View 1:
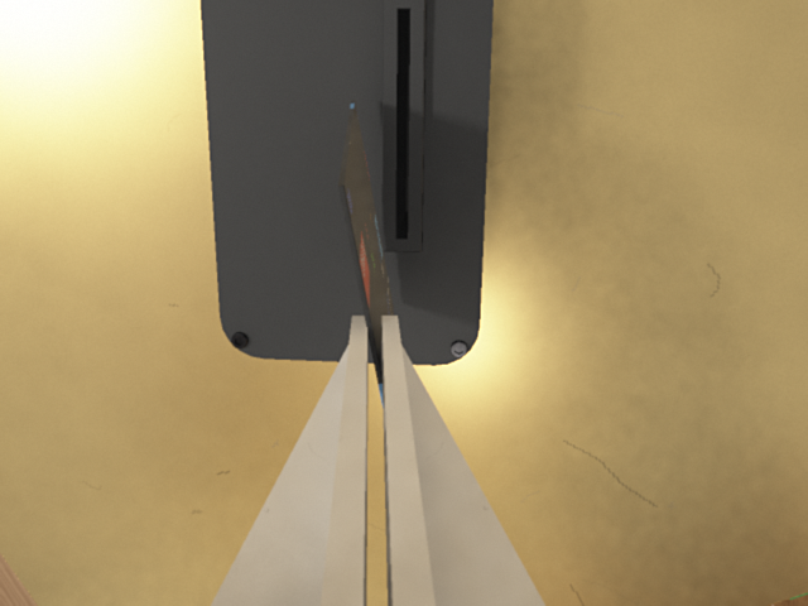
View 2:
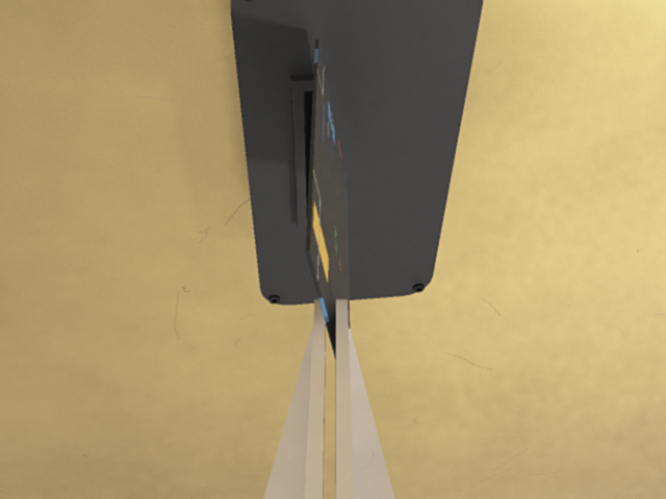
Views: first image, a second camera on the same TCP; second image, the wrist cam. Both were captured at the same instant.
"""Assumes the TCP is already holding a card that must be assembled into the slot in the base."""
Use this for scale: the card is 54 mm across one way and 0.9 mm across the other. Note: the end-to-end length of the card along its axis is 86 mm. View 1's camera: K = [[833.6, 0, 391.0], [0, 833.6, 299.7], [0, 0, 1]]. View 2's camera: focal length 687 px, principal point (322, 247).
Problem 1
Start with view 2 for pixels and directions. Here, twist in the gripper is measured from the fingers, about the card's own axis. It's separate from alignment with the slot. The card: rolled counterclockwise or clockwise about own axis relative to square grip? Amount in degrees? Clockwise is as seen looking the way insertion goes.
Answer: counterclockwise, 10.0 degrees
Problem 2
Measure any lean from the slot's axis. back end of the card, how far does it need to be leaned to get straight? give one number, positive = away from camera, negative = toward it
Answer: +4.2°
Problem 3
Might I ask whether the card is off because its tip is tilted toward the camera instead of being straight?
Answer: No
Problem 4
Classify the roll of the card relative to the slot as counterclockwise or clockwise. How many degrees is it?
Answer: counterclockwise, 10.0 degrees
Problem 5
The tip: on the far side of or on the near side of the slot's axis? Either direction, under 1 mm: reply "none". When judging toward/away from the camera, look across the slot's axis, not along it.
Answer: near side
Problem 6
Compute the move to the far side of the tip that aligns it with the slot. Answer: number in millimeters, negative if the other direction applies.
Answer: 18.4
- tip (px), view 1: (373, 207)
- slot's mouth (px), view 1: (402, 128)
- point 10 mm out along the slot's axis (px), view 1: (399, 133)
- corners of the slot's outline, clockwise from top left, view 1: (397, 8), (410, 8), (408, 239), (395, 239)
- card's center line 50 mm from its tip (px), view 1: (373, 274)
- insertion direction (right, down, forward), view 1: [0.09, -0.31, 0.95]
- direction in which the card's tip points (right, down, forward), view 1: [-0.02, -0.37, 0.93]
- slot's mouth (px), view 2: (310, 162)
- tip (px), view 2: (332, 118)
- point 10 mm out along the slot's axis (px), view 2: (312, 182)
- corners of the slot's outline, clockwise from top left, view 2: (303, 91), (314, 90), (315, 221), (306, 222)
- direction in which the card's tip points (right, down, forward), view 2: [0.01, -0.70, 0.72]
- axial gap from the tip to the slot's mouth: 2.9 mm
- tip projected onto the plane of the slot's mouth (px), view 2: (331, 113)
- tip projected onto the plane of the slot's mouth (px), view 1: (374, 205)
